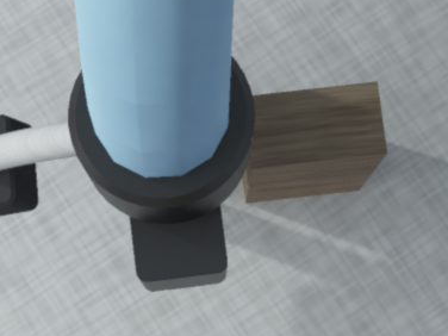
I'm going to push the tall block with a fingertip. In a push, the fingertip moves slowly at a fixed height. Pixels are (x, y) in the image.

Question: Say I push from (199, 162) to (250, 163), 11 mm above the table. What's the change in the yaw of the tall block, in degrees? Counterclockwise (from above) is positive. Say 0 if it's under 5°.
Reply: 0

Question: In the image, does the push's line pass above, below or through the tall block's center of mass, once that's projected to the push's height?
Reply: Through it

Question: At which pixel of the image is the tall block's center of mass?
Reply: (306, 147)

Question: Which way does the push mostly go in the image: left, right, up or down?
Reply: right
